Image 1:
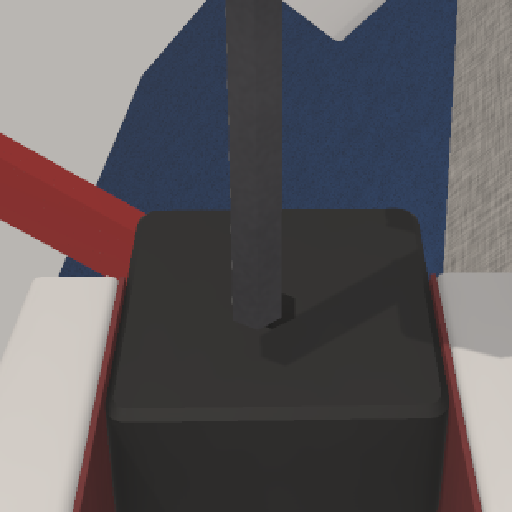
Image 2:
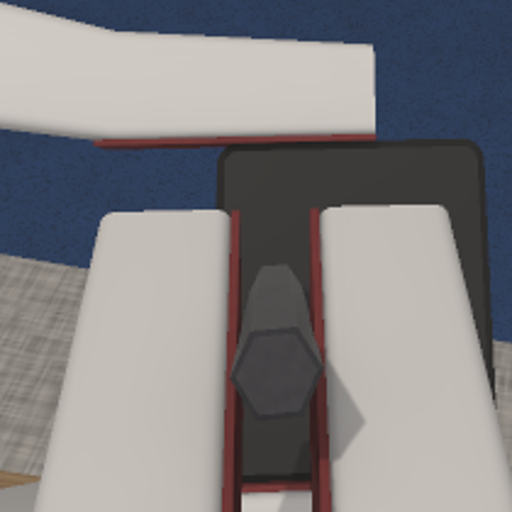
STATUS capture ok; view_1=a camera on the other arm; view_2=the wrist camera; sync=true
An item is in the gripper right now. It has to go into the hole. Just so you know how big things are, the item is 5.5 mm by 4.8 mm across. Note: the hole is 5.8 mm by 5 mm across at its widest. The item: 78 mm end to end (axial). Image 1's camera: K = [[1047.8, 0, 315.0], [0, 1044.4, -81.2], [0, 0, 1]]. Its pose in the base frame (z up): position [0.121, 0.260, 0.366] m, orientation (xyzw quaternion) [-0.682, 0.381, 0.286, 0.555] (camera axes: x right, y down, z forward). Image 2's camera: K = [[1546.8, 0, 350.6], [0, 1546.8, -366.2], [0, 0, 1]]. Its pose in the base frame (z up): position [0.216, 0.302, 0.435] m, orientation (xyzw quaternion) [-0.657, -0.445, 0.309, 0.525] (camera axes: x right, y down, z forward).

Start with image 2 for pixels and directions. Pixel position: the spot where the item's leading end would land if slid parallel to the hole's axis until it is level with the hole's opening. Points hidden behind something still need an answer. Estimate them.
[275, 285]
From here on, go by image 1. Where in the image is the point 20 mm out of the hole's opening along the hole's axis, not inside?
[271, 160]
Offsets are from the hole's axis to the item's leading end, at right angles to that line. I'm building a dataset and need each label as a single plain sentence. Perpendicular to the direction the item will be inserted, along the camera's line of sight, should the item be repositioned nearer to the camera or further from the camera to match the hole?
It should be repositioned further from the camera.
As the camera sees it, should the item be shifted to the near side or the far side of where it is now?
the far side
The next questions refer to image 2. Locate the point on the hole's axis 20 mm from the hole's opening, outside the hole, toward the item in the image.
[347, 312]
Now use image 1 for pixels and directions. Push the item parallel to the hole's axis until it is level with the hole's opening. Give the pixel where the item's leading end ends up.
[257, 359]
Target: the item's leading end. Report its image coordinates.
[256, 310]
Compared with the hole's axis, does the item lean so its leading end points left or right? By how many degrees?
0 degrees
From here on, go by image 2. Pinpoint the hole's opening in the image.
[339, 298]
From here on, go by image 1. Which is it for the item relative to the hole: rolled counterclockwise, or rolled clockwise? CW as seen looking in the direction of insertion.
counterclockwise
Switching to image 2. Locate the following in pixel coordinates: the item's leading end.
[276, 289]
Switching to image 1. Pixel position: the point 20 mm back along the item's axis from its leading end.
[255, 148]
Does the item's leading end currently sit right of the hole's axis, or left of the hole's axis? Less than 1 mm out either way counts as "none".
left
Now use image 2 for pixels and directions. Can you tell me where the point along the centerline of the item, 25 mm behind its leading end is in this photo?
[276, 307]
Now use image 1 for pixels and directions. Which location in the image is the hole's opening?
[271, 308]
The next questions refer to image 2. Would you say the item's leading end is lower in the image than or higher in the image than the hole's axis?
higher
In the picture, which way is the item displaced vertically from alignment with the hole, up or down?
Up
